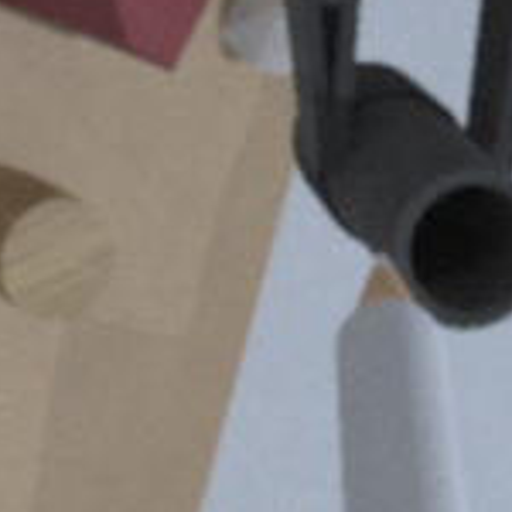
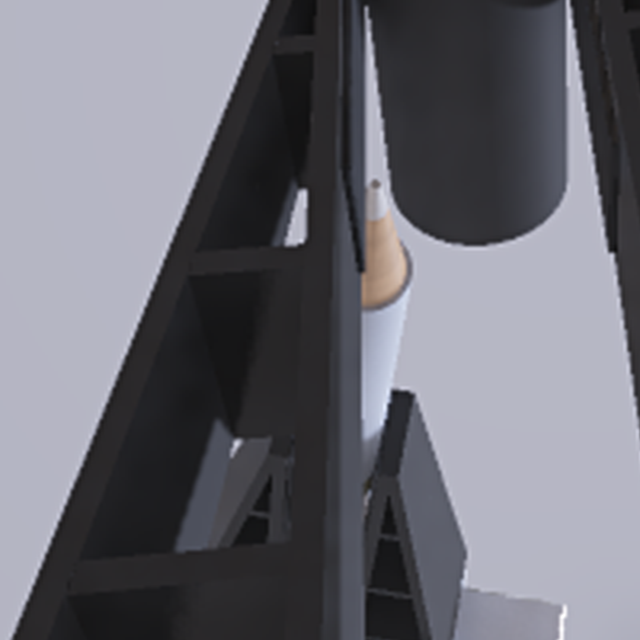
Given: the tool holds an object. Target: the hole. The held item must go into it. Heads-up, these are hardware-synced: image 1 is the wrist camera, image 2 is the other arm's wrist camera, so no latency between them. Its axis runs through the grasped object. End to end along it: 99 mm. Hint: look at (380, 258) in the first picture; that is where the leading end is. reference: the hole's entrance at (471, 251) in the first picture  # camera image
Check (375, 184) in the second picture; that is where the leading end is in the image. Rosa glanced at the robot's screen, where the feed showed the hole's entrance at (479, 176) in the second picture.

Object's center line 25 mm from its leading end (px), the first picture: (390, 363)
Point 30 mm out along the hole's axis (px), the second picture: (489, 331)
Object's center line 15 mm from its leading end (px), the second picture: (367, 244)
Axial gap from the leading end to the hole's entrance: 1 mm
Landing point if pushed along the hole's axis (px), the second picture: (374, 176)
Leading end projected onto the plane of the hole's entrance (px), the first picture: (378, 255)
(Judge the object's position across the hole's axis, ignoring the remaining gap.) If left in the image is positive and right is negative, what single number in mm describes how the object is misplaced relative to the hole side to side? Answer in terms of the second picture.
+12 mm
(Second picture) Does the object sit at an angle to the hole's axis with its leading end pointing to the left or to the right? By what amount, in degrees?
8 degrees right
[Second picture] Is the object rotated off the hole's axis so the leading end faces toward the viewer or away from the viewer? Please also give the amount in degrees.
13 degrees toward
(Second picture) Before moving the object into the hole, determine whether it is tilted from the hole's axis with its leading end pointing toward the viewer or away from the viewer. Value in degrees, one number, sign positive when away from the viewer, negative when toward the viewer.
-13
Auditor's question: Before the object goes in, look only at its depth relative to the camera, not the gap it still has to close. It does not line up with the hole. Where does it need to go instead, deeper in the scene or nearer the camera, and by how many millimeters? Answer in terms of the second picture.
Nearer the camera, 2 mm
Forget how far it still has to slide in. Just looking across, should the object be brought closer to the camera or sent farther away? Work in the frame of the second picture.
closer
